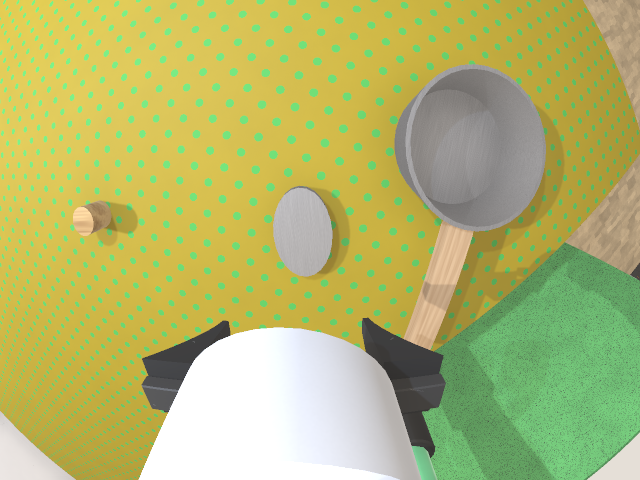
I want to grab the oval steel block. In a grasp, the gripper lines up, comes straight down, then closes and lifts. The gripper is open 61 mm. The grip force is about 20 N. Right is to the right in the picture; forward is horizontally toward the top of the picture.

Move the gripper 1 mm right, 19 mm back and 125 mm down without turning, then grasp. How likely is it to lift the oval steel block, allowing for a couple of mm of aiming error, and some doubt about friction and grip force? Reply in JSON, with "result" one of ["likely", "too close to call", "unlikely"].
{"result": "too close to call"}

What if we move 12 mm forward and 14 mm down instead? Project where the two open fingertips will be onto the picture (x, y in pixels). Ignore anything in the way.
[233, 291] and [359, 288]

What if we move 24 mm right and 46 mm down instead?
[287, 285] and [389, 281]

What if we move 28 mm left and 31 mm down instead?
[195, 295] and [301, 294]

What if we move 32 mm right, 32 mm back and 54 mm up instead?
[296, 469] and [451, 452]
